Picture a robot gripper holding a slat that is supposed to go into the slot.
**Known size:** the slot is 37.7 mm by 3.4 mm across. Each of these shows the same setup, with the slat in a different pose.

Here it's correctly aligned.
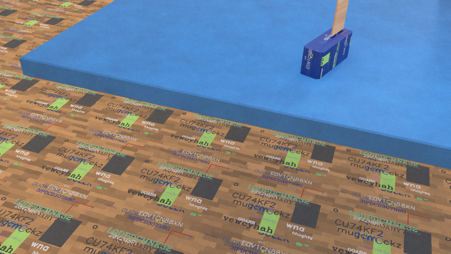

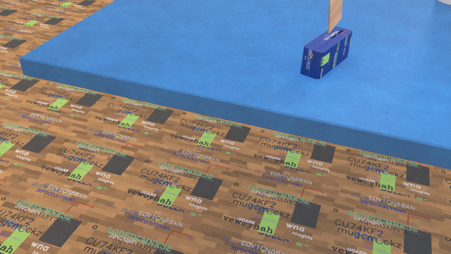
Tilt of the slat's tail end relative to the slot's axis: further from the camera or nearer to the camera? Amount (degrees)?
nearer, 20 degrees
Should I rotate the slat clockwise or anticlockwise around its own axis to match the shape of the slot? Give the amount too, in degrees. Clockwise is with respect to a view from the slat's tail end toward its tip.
0 degrees
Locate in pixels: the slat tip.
(334, 25)
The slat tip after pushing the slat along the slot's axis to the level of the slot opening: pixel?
(332, 35)

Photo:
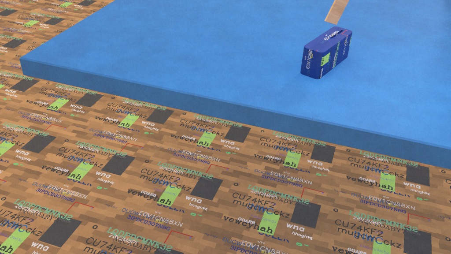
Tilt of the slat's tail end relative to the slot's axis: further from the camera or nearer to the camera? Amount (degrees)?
further, 17 degrees
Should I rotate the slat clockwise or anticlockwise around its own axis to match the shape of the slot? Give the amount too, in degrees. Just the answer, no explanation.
anticlockwise, 7 degrees
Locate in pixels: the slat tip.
(330, 22)
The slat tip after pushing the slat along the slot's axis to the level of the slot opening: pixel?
(328, 34)

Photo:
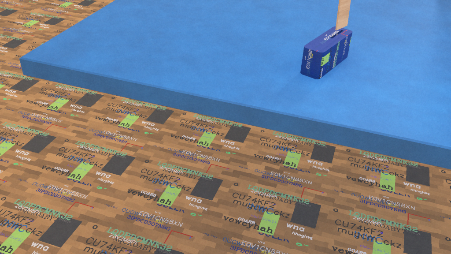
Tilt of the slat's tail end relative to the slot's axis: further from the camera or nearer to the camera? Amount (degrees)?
further, 8 degrees
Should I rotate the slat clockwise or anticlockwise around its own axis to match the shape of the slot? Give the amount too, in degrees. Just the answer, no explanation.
0 degrees
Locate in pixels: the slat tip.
(341, 27)
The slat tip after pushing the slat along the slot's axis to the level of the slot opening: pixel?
(340, 35)

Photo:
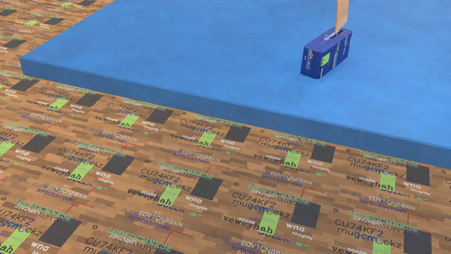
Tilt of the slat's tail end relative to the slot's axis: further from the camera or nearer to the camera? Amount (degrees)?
nearer, 11 degrees
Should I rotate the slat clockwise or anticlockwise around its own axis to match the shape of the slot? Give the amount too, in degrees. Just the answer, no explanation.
clockwise, 1 degree
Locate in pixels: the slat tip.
(340, 27)
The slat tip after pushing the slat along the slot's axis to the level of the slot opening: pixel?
(339, 31)

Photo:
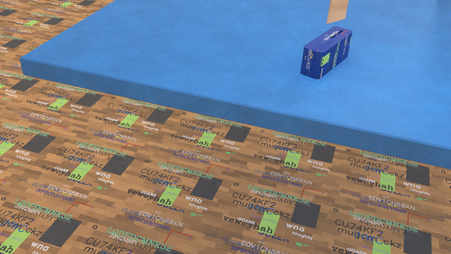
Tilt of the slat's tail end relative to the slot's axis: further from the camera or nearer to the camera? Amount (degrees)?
0 degrees
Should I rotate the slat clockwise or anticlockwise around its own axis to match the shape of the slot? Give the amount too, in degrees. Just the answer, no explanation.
anticlockwise, 17 degrees
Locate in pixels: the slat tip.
(335, 21)
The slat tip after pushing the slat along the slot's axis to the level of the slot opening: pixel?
(333, 34)

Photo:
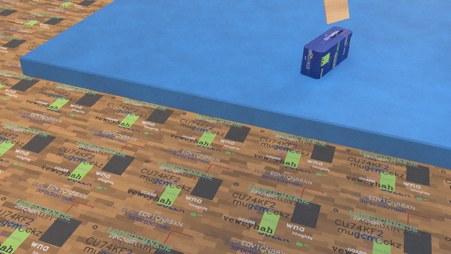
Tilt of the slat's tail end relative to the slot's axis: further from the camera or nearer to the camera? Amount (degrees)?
further, 9 degrees
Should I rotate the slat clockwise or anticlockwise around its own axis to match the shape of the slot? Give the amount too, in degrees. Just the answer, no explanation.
anticlockwise, 35 degrees
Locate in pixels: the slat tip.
(338, 21)
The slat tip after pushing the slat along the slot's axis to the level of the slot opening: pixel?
(336, 30)
